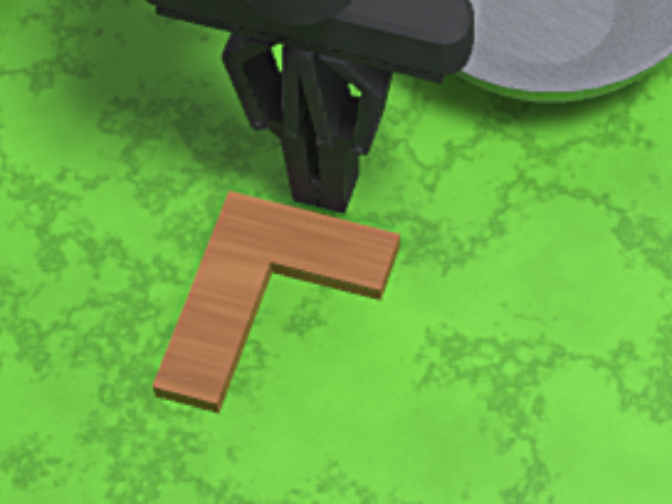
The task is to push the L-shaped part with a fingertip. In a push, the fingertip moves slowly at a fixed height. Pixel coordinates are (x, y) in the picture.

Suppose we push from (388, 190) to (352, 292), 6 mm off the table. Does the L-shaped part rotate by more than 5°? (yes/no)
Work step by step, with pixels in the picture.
In the picture, it goes mostly down.
The center of mass is at (261, 284).
The push's line passes right of the center of mass.
Pushing down, right of the center of mass, turns it clockwise.
Answer: yes
